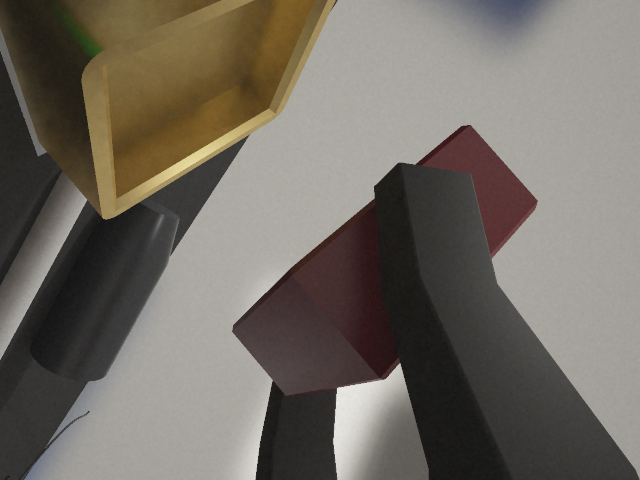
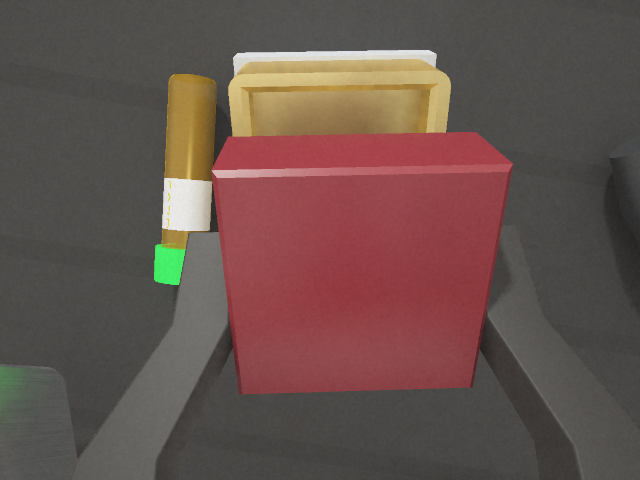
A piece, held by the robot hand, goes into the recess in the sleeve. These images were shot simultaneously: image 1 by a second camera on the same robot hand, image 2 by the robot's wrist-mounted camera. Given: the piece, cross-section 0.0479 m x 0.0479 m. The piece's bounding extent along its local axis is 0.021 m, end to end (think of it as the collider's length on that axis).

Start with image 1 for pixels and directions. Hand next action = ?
It's lined up and straight, so guide it straight in.
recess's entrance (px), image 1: (218, 98)
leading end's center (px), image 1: (336, 234)
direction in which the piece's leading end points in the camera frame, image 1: [-0.65, -0.76, 0.04]
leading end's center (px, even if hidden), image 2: (350, 241)
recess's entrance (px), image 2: (339, 179)
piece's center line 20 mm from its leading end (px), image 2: (359, 293)
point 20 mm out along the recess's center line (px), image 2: (344, 207)
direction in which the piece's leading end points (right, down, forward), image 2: [-0.03, -0.47, 0.88]
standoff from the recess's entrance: 38.3 mm
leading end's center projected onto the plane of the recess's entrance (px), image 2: (338, 179)
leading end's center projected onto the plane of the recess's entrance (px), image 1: (218, 98)
